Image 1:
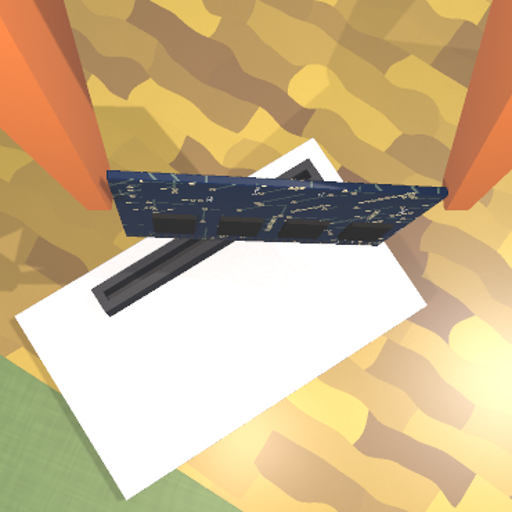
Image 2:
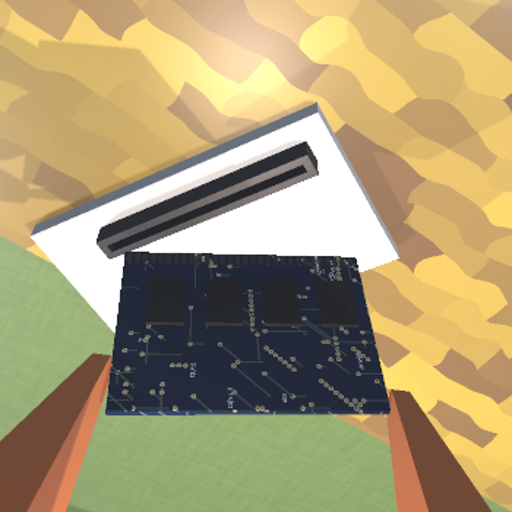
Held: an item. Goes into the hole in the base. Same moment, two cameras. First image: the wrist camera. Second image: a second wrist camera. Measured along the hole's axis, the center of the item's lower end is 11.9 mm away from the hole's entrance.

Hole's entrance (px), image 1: (209, 233)
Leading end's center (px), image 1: (255, 238)
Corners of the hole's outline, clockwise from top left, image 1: (102, 291), (306, 168), (311, 177), (108, 300)
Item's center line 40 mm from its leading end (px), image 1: (278, 193)
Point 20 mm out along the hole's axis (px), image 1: (205, 208)
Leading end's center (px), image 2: (242, 255)
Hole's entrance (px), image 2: (203, 210)
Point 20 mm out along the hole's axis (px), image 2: (195, 259)
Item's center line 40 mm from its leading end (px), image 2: (249, 386)
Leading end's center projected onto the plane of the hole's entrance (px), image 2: (244, 227)
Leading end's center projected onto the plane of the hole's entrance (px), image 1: (254, 251)
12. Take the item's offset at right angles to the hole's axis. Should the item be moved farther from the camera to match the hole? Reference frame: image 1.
Yes
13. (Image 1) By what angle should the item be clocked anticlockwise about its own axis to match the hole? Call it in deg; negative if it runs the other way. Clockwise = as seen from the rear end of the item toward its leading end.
+33.1
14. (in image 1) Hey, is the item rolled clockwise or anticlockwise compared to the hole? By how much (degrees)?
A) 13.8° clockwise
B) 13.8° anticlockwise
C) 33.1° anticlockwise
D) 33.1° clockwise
D
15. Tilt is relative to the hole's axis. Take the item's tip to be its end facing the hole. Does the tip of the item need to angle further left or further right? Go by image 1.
Further right
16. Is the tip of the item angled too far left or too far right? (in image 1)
Too far left
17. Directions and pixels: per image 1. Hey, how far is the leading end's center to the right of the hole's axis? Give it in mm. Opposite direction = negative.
+11
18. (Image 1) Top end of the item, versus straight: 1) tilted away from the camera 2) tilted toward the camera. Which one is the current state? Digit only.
2
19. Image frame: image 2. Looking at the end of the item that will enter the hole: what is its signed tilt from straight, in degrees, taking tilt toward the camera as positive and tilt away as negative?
3.8°
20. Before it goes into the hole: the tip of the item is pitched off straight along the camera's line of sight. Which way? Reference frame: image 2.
Toward the lens
